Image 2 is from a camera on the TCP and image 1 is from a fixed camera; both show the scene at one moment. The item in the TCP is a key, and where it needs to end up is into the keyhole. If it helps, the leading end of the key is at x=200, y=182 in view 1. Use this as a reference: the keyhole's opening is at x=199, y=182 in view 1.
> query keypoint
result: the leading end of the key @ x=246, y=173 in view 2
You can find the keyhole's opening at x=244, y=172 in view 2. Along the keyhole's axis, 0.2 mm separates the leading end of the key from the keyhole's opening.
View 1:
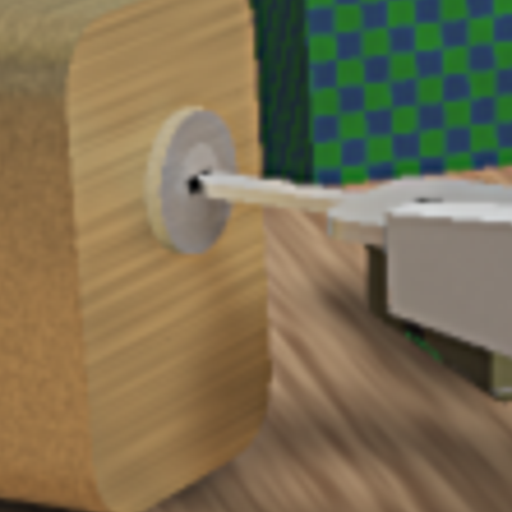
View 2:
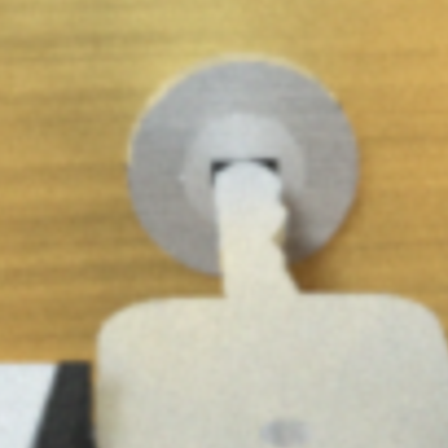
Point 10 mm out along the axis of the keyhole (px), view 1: x=251, y=187
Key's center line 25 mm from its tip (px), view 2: x=261, y=282
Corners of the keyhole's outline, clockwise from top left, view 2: x=209, y=160, x=278, y=157, x=278, y=183, x=210, y=186
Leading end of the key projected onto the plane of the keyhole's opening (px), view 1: x=199, y=182
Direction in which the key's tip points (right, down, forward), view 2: [-0.10, -0.45, 0.89]
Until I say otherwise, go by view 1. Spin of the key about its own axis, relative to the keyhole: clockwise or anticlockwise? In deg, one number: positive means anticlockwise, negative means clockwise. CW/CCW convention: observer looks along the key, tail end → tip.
0
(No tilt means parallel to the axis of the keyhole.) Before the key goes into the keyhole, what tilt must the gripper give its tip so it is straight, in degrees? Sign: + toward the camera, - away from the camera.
+3°
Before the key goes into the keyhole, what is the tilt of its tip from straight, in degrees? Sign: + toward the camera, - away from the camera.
-3°
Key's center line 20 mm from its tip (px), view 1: x=303, y=196
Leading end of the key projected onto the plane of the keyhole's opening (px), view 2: x=245, y=172
